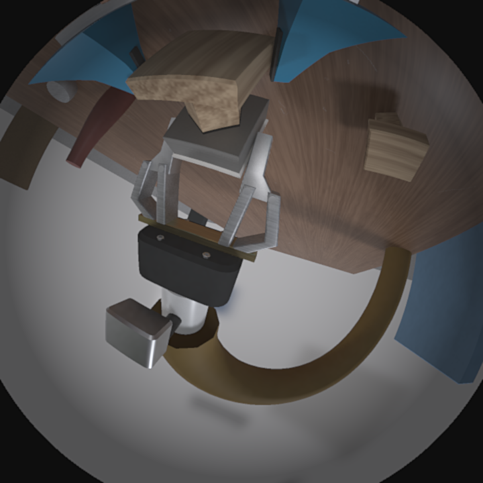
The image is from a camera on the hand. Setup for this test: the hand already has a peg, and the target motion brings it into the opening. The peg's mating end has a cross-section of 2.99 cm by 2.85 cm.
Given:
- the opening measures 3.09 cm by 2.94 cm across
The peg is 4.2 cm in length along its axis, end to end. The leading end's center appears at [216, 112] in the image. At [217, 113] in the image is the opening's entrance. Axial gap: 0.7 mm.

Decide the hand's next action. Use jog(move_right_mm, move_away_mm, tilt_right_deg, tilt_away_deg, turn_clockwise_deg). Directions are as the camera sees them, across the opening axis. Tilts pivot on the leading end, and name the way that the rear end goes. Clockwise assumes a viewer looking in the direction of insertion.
jog(0.1, 0.2, 0, 0, 0)
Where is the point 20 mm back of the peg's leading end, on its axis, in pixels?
[211, 85]
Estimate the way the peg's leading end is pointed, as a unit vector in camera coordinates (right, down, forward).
[0.00, 0.02, 1.00]
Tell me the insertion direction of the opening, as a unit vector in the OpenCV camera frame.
[0.00, 0.02, 1.00]
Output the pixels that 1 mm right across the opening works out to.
1.9
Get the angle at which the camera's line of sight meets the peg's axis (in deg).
45°
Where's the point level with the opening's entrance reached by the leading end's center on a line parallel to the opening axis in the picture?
[216, 113]
